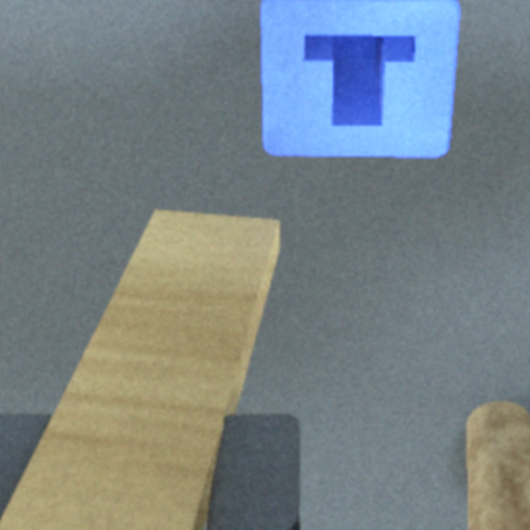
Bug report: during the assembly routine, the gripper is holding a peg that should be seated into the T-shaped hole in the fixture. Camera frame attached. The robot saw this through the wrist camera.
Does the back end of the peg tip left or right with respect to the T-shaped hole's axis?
Left

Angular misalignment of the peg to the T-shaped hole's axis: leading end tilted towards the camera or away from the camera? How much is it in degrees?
9° away

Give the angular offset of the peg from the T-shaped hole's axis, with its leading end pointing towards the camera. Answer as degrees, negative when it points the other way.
-9

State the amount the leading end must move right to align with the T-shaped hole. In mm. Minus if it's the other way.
15.5

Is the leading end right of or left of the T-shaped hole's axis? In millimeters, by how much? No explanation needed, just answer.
15.5 mm left

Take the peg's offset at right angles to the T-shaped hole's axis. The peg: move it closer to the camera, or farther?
Closer
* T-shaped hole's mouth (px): (358, 81)
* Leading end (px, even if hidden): (219, 266)
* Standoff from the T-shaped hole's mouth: 21.7 mm
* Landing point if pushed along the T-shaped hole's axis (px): (236, 137)
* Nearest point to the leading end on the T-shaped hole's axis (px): (364, 203)
